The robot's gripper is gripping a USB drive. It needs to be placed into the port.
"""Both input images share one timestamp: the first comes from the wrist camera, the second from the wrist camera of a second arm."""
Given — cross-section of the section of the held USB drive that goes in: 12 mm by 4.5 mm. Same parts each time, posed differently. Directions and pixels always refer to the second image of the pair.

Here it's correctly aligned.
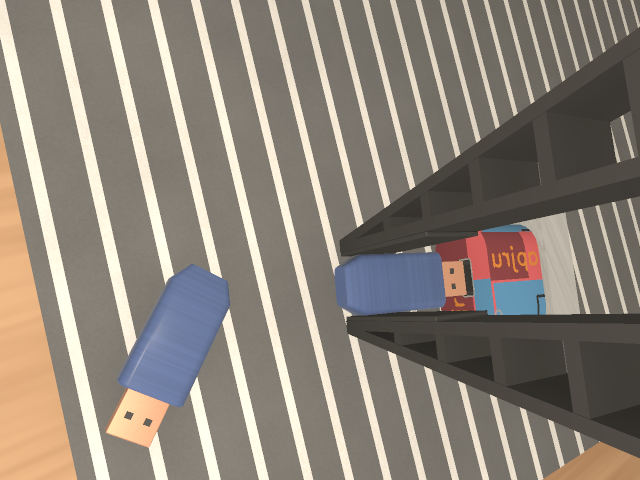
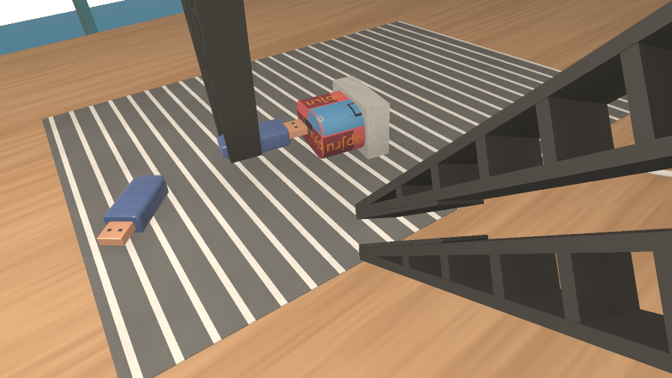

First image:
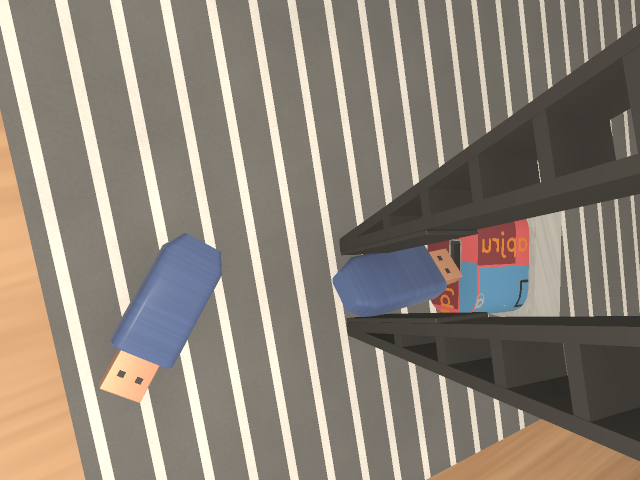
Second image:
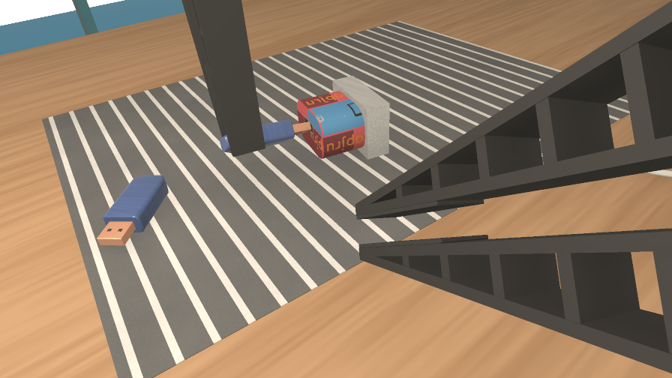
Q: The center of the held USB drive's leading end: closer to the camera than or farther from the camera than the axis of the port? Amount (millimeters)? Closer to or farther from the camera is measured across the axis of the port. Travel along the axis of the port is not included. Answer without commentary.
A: 2 mm closer

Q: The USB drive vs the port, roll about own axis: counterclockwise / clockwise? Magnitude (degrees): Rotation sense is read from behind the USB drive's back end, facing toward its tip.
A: 35° counterclockwise

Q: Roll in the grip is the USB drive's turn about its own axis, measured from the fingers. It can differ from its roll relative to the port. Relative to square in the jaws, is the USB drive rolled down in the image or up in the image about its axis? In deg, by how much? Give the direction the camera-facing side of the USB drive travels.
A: 26° up

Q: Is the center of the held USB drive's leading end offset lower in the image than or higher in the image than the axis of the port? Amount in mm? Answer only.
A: 1 mm lower

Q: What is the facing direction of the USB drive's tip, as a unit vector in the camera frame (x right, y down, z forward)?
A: [0.86, -0.24, 0.45]

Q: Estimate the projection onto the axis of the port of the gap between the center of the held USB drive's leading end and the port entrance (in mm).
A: 2

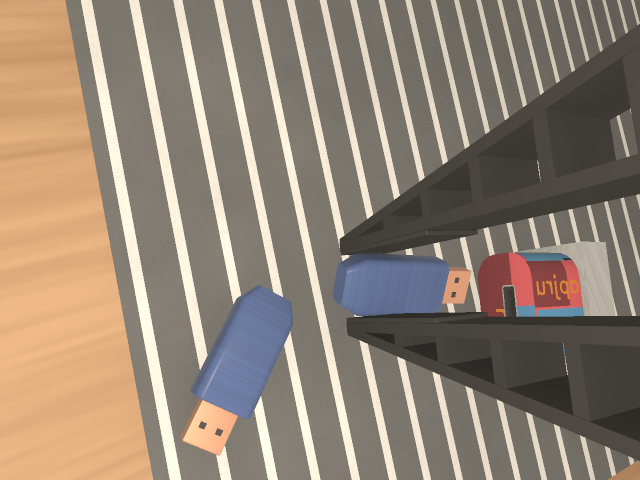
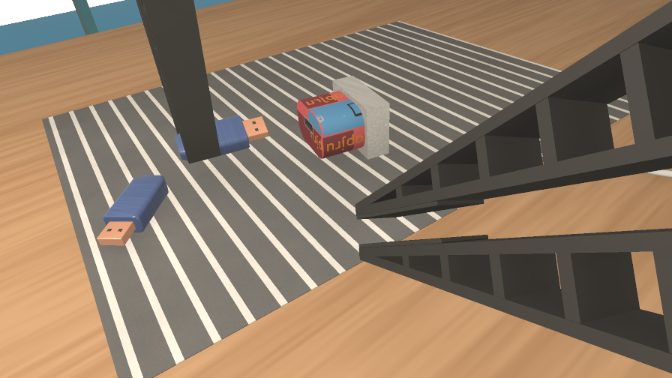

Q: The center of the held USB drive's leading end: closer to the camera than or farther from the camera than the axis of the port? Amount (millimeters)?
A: 5 mm farther

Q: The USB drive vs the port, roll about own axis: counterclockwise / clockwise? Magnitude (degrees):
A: 24° clockwise

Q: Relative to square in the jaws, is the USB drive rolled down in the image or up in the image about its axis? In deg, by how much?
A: 24° down

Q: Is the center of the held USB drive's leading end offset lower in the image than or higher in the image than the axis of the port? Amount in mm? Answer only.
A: 5 mm higher

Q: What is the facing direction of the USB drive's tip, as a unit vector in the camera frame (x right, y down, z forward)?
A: [0.92, -0.28, 0.26]

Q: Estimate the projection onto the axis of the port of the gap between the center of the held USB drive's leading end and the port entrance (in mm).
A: 24
